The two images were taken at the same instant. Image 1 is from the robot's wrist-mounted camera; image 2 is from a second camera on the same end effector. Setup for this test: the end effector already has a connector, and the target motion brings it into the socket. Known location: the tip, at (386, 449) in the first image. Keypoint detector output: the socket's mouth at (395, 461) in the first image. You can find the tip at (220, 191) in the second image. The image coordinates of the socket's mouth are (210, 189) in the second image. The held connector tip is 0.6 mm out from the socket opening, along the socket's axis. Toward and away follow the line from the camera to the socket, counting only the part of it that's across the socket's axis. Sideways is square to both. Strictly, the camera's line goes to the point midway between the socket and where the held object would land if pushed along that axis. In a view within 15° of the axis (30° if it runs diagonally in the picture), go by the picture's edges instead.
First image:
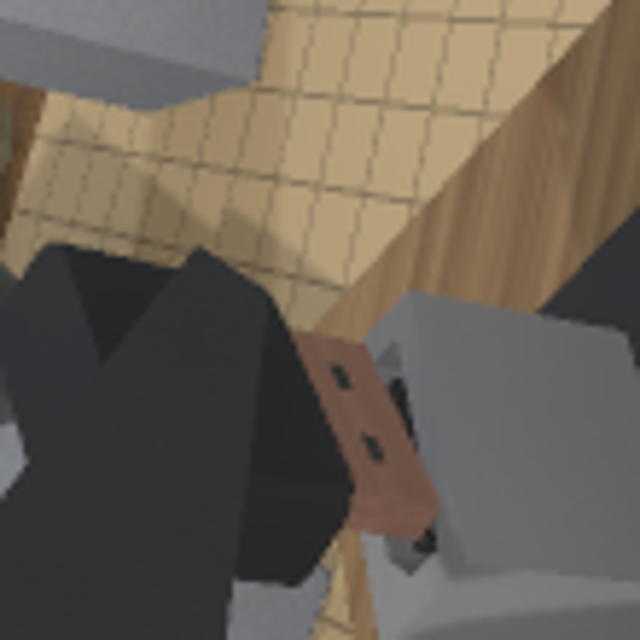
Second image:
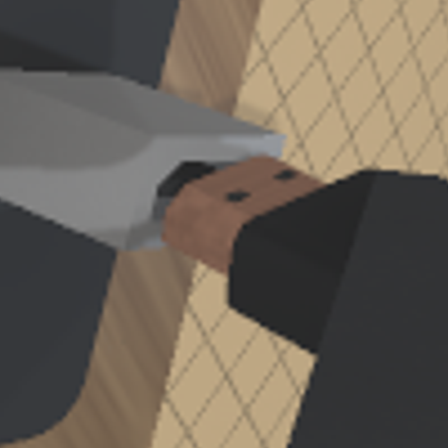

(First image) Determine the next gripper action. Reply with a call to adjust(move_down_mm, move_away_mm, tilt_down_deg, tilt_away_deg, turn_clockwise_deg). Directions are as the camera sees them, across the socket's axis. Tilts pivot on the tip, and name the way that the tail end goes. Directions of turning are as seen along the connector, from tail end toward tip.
adjust(0.6, -0.4, 1, 4, 16)
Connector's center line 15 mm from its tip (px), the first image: (209, 417)
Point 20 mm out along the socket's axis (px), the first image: (139, 425)
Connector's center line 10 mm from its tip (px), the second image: (311, 237)
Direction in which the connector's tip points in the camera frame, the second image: [-0.80, -0.26, 0.54]
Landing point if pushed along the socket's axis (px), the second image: (215, 189)
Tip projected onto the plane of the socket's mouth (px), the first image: (393, 450)
